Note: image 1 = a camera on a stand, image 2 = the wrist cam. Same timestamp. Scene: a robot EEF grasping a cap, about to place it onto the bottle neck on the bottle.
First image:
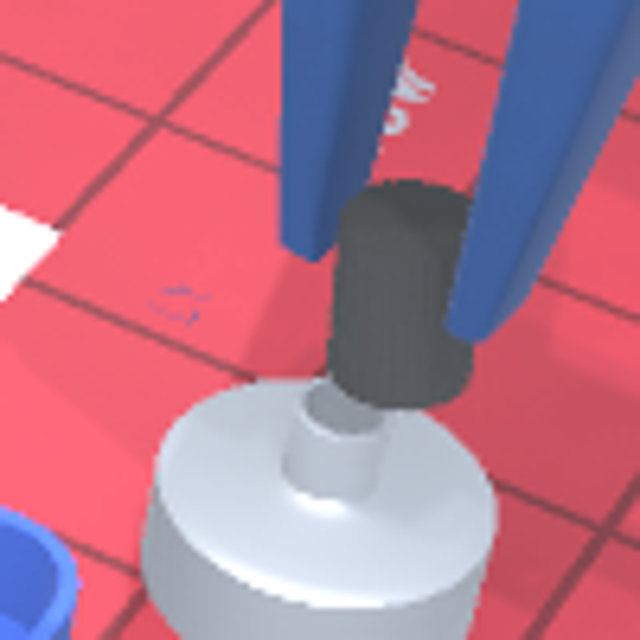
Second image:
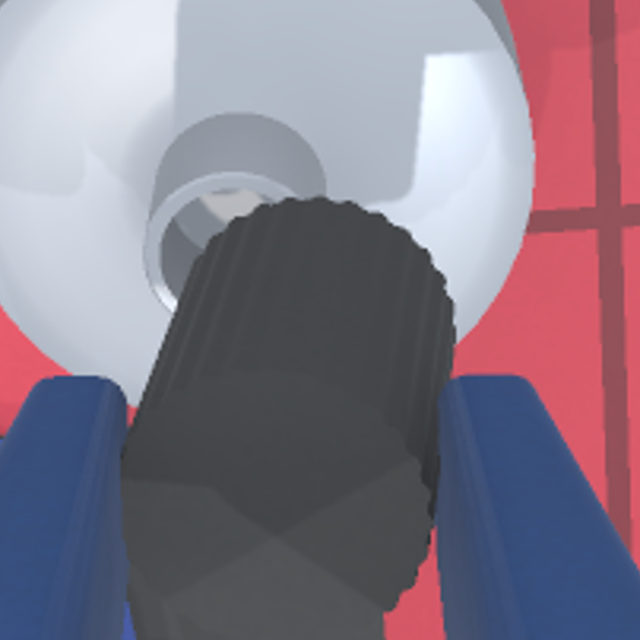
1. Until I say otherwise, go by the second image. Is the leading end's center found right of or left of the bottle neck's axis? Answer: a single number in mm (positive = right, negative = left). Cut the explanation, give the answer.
+6
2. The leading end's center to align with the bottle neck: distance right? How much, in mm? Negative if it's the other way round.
-6
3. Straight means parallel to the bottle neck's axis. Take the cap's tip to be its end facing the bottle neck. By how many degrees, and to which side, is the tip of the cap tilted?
6° to the right
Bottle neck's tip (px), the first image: (345, 406)
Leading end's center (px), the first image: (398, 368)
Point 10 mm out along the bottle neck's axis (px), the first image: (357, 352)
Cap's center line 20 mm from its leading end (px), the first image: (410, 249)
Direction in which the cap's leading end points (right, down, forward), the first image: [0.01, 0.82, 0.58]
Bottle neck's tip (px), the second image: (234, 258)
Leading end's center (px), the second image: (318, 322)
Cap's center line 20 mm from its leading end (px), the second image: (281, 470)
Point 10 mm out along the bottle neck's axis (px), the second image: (228, 320)
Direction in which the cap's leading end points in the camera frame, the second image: [0.13, -0.36, 0.92]
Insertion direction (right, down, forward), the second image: [0.02, -0.37, 0.93]
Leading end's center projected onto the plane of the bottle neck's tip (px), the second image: (318, 257)
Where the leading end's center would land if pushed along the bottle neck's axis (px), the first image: (385, 426)
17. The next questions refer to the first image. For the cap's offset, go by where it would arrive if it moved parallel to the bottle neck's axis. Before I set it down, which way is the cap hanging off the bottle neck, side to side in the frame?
Right
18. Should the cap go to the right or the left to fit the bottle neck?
It should go to the left.
